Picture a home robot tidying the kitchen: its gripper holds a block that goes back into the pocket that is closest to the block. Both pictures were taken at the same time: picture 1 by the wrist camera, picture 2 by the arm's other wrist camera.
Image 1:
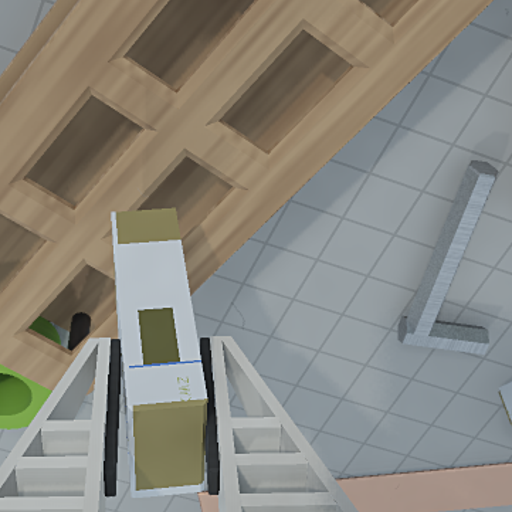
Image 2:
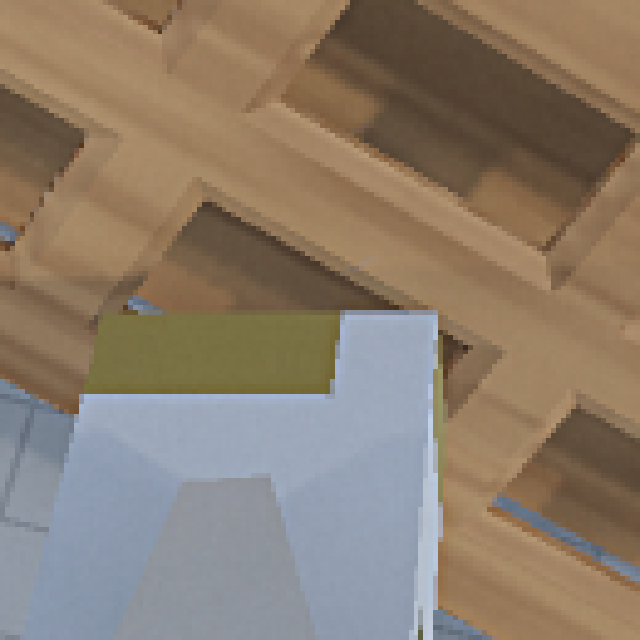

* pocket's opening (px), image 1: (173, 215)
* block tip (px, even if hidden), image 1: (144, 254)
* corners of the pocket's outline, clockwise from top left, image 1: (186, 159), (235, 192), (162, 267), (113, 238)
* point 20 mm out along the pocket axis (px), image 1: (172, 279)
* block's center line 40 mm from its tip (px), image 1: (164, 427)
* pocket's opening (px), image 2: (295, 340)
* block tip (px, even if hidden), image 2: (277, 368)
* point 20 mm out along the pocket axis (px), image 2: (290, 498)
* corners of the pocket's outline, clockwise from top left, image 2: (203, 207), (471, 357), (382, 465), (118, 323)
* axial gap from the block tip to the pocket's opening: 0.0119 m
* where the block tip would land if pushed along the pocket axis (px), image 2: (281, 280)
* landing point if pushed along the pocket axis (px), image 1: (146, 218)

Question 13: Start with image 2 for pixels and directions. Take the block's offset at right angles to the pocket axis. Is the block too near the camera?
Yes

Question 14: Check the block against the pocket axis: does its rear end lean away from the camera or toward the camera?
away

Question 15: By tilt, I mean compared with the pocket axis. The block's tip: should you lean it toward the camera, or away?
away

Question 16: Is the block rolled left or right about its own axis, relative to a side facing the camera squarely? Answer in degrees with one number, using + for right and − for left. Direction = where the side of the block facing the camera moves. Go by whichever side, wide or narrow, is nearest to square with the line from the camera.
-12

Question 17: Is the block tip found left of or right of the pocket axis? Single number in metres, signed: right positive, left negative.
-0.0013

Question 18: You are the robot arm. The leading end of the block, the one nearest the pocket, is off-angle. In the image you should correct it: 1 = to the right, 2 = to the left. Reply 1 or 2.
2

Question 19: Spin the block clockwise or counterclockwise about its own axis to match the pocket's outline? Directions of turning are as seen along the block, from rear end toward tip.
clockwise

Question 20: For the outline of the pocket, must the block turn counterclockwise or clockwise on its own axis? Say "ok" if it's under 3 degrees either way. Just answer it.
clockwise

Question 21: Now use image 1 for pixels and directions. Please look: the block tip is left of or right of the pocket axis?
left

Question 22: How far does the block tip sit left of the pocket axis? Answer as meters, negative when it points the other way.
0.0056
